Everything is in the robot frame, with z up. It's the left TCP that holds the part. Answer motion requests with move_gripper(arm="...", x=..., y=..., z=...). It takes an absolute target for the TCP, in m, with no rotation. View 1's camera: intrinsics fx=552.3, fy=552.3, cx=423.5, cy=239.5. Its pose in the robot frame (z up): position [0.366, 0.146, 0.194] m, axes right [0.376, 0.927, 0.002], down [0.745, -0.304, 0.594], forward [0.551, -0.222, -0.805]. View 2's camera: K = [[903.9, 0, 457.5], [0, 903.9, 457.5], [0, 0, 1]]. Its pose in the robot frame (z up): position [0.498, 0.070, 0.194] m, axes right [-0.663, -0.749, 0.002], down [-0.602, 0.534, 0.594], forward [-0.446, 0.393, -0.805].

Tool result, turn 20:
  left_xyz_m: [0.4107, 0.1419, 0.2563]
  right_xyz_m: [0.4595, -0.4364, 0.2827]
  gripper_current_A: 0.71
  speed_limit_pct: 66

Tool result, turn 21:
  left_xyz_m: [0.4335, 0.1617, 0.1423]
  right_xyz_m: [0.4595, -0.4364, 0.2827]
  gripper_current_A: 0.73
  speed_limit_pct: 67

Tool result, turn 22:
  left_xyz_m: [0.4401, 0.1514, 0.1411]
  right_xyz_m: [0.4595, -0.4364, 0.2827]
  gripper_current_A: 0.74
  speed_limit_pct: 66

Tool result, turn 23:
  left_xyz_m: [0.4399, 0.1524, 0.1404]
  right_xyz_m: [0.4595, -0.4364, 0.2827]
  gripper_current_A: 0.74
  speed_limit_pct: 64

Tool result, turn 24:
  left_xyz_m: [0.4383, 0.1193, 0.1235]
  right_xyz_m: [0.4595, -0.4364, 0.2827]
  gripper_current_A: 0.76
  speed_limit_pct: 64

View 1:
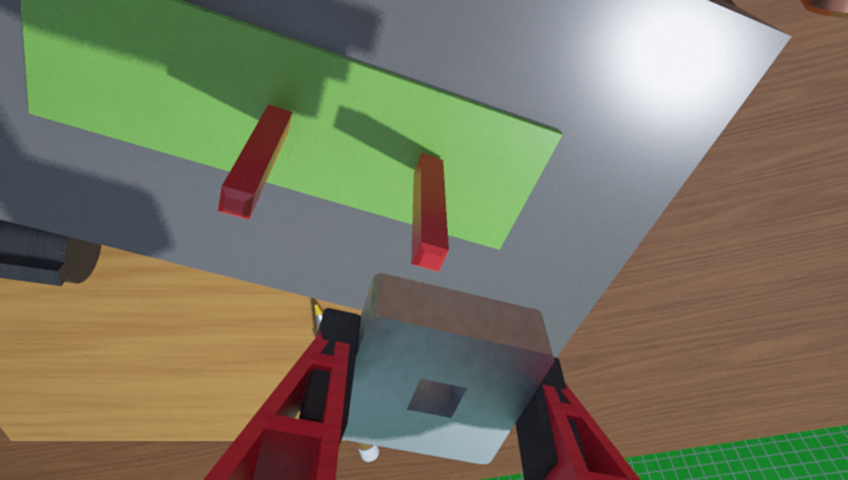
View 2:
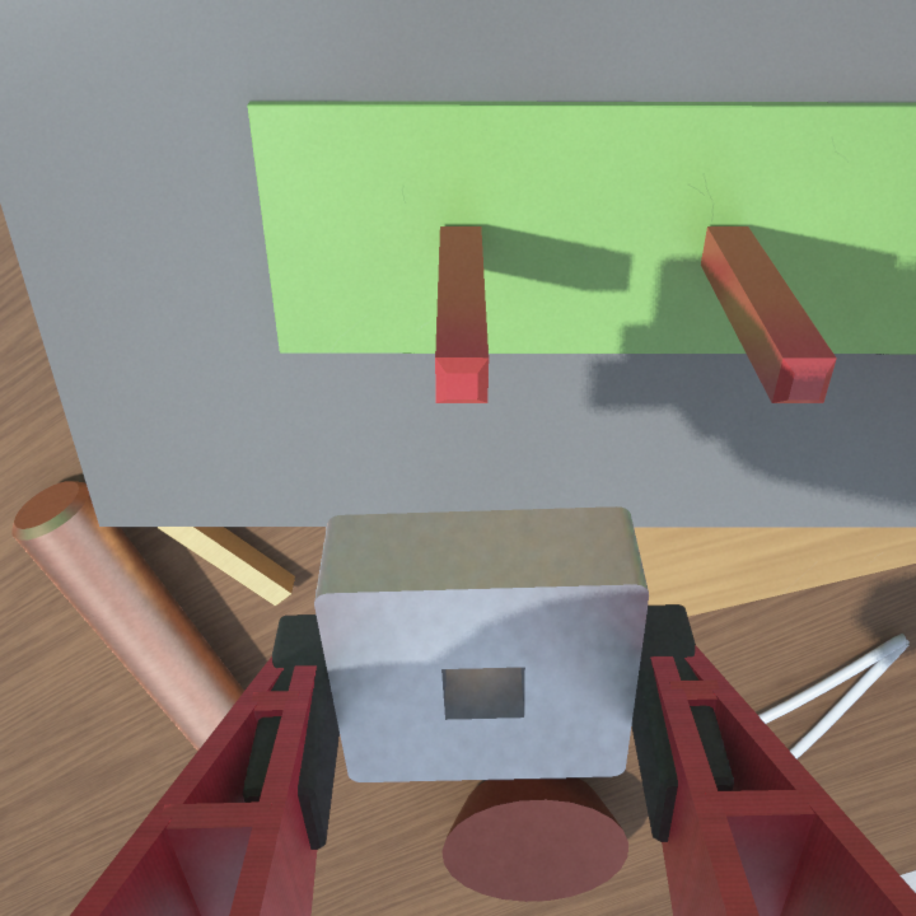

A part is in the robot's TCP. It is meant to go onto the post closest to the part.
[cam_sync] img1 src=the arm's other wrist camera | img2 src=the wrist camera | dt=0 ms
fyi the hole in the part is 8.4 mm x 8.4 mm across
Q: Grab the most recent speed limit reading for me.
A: 64%
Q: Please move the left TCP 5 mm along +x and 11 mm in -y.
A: move_gripper(arm="left", x=0.4433, y=0.1083, z=0.1235)
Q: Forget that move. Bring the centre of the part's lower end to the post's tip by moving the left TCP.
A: move_gripper(arm="left", x=0.4450, y=0.1161, z=0.0867)
